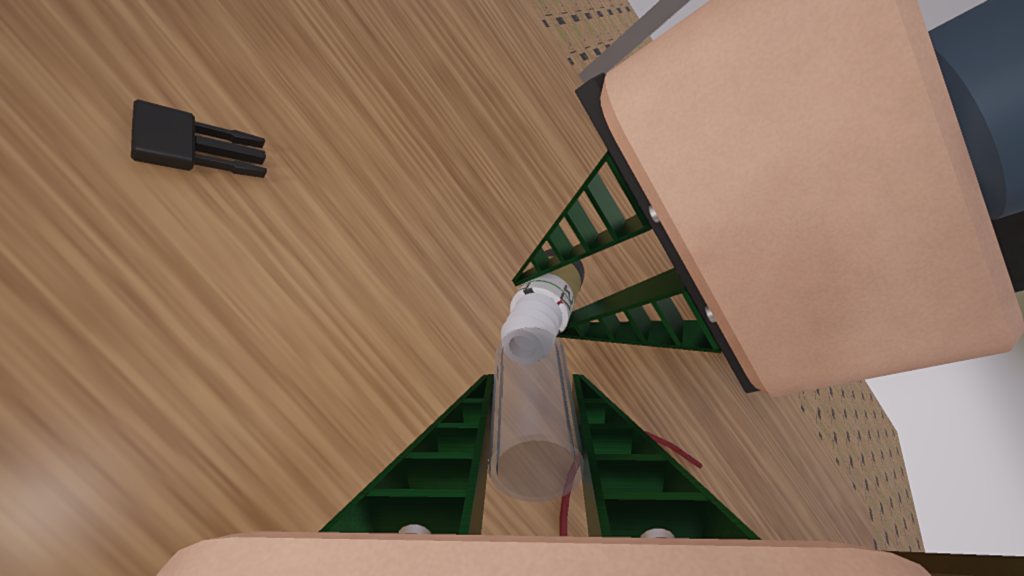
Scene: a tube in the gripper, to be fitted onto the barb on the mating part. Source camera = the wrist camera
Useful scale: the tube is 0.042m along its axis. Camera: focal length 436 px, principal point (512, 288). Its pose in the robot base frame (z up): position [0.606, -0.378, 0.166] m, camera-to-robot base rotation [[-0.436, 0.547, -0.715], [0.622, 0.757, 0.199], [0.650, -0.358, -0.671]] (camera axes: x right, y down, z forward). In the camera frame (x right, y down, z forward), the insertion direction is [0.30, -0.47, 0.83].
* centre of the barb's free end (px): (522, 347)
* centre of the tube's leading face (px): (530, 356)
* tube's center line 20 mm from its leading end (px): (532, 400)
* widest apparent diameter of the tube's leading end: 69 px
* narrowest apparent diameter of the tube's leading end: 56 px
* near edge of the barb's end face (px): (529, 331)
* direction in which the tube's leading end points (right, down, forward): [0.00, -0.46, 0.89]
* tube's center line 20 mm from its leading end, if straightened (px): (510, 400)
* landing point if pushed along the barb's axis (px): (532, 350)
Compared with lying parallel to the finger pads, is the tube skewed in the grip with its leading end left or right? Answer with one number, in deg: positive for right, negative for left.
-2
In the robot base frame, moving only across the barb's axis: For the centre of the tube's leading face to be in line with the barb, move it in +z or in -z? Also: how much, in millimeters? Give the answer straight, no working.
2.5 mm -z
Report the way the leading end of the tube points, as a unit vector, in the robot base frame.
[-0.89, -0.17, -0.43]
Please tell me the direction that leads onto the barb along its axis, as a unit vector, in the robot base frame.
[-0.98, 0.00, -0.20]
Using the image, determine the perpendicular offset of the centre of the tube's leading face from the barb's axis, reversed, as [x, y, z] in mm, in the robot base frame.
[0.5, -2.4, -2.5]
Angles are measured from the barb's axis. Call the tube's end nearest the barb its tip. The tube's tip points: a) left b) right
a
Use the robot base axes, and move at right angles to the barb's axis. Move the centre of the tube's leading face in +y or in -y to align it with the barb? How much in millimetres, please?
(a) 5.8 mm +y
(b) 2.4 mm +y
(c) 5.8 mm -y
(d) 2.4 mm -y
d
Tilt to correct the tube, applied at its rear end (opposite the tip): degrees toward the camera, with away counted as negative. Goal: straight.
-8°
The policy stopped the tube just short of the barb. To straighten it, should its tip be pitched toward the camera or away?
Its tip should be pitched toward the camera.
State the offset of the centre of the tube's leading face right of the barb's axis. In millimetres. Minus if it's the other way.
3.4
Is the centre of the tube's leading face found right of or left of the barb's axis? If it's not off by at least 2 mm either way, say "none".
right
